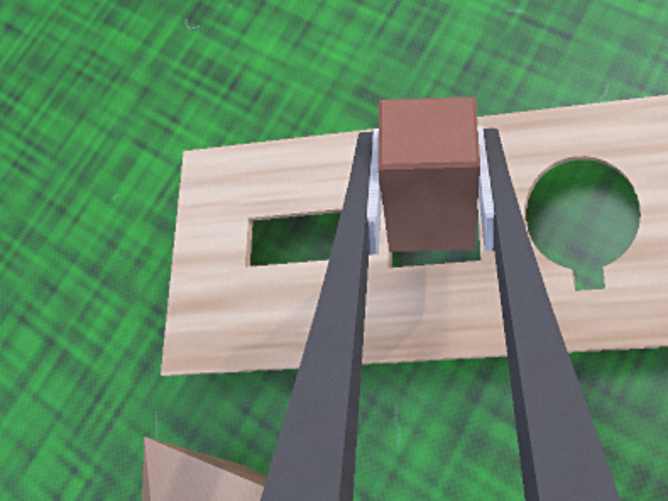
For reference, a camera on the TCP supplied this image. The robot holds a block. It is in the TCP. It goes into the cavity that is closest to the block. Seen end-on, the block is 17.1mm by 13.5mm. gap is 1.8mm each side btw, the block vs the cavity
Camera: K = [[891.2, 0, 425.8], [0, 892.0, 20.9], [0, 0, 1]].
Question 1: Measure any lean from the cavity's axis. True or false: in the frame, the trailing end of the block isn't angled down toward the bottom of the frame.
True
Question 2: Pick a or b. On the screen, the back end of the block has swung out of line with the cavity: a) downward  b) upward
b
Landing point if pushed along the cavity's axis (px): (447, 236)
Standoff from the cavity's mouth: 14.6 mm
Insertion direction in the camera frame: [0.25, 0.44, 0.86]
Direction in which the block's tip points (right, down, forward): [0.02, 0.59, 0.81]
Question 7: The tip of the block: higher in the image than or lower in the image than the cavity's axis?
Lower
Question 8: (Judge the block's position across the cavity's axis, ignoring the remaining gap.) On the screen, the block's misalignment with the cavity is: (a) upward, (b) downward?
(b) downward
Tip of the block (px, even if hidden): (430, 220)
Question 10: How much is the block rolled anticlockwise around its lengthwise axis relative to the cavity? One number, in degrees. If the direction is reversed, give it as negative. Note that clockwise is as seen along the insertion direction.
+1
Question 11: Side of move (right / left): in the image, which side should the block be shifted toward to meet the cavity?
Left
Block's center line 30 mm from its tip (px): (428, 151)
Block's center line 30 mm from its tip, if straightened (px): (389, 178)
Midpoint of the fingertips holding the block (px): (428, 143)
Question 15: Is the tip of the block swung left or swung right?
It's swung left.
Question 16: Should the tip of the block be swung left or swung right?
It should be swung right.
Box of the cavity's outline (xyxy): [387, 182, 480, 268]
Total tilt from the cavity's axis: 16°
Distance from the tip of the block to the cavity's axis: 4.1 mm
